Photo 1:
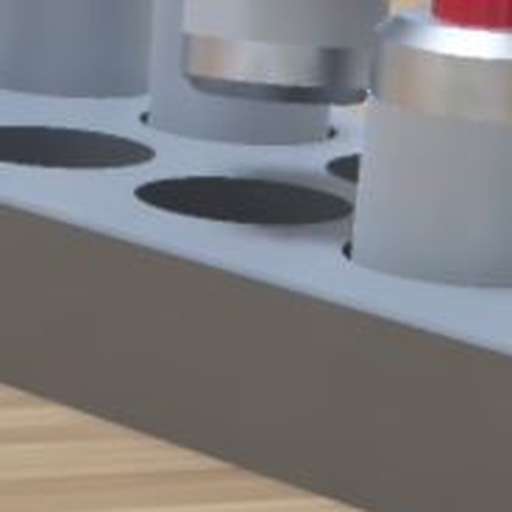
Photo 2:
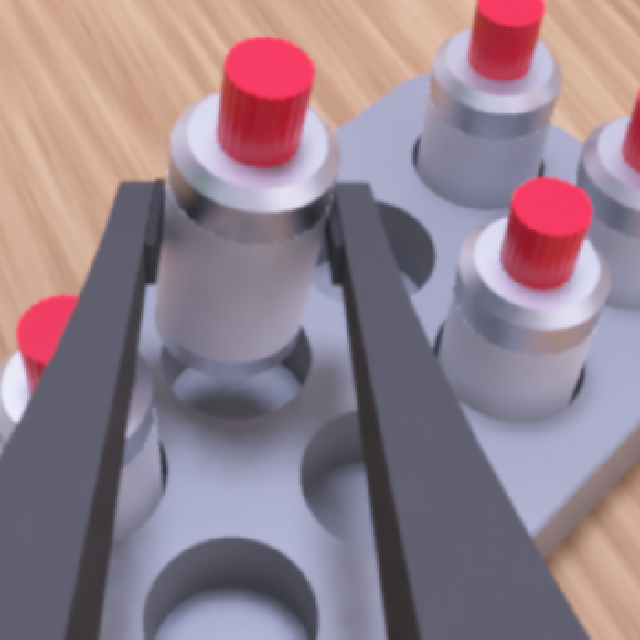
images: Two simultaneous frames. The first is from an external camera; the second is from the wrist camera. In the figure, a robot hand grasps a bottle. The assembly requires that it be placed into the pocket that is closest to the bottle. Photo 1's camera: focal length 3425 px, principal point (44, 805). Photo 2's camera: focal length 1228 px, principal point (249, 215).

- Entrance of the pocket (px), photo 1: (243, 200)
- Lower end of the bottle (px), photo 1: (278, 96)
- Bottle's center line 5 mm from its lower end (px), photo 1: (283, 49)
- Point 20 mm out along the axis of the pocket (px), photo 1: (260, 15)
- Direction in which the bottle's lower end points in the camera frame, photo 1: [-0.07, 0.96, 0.27]
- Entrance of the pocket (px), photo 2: (236, 354)
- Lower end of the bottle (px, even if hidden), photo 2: (226, 324)
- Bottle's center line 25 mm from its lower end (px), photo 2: (244, 218)
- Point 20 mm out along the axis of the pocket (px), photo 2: (235, 277)
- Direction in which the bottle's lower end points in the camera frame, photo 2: [-0.11, 0.65, 0.75]
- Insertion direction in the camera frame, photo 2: [-0.01, 0.66, 0.75]
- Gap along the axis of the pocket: 0.0118 m
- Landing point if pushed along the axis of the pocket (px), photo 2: (227, 368)
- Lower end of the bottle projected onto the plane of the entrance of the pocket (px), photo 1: (269, 204)
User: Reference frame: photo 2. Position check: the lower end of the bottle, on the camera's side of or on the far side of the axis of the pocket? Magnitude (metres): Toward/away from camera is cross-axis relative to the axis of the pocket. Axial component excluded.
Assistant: 0.0027 m to the camera's side
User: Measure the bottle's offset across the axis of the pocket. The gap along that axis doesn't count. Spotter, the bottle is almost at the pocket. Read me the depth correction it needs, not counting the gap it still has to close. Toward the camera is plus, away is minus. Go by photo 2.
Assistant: -2.7 mm
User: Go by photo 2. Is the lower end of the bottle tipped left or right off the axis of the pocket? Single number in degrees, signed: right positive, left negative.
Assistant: -6
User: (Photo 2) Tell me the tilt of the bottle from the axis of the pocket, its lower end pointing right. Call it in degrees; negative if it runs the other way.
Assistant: -6
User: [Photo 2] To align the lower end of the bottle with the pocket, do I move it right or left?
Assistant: Right
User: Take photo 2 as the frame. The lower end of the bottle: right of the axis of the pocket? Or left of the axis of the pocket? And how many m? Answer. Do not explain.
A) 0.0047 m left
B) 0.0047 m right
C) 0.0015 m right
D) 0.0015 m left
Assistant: D
